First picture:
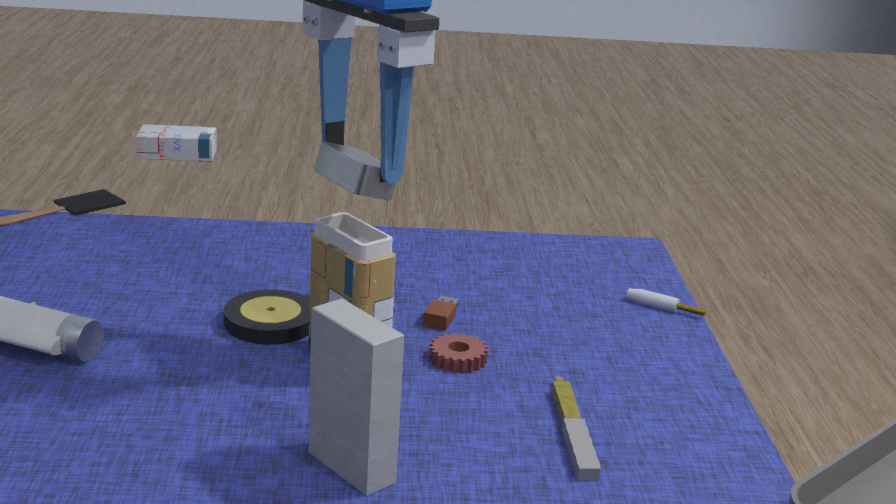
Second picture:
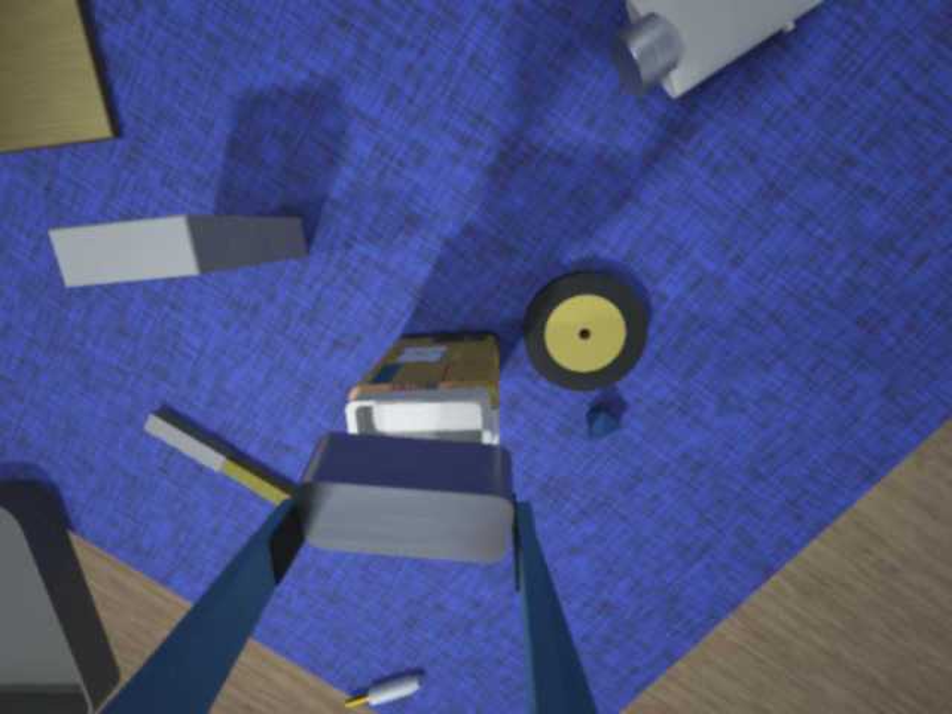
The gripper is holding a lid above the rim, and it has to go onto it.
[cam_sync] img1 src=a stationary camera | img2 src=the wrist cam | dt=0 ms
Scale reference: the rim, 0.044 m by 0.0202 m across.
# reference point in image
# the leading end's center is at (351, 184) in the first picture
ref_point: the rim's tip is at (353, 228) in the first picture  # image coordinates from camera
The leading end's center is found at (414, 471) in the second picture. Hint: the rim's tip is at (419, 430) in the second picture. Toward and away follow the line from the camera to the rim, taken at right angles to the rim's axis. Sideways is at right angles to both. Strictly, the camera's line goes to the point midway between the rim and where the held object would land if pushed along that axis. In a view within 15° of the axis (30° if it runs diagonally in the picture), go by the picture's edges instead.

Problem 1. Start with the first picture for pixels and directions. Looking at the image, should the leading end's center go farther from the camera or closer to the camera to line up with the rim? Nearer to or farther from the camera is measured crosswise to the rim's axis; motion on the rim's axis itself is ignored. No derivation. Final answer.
closer

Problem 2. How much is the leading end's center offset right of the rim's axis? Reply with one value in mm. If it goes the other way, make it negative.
-1.6

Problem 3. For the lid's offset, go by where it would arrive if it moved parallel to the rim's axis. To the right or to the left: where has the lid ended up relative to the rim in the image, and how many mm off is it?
To the left, 1.6 mm

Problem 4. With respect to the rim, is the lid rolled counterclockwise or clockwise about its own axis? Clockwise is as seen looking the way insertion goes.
clockwise

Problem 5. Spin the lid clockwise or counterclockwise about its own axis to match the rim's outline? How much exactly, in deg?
counterclockwise, 8 deg

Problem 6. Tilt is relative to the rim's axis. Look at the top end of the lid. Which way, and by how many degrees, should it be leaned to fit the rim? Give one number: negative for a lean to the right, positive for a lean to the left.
+14°

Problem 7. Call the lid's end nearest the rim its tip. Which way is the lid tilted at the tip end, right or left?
Left

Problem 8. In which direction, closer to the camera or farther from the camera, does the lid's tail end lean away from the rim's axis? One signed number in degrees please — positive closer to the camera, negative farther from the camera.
-10

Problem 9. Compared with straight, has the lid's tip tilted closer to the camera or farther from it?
Closer to the camera.

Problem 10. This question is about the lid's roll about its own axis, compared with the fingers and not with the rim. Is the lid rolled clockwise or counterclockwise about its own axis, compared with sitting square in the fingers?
clockwise
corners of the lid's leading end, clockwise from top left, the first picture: (310, 168), (349, 175), (394, 201), (354, 194)
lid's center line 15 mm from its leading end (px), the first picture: (359, 156)
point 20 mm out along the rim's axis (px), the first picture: (354, 192)
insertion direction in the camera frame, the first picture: [-0.06, 0.92, 0.39]
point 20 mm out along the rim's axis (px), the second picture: (405, 464)
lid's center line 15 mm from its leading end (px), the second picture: (404, 523)
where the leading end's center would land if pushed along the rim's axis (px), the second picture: (429, 431)
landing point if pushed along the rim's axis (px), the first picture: (350, 226)

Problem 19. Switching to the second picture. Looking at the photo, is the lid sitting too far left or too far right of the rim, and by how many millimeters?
Too far right, 3.0 mm
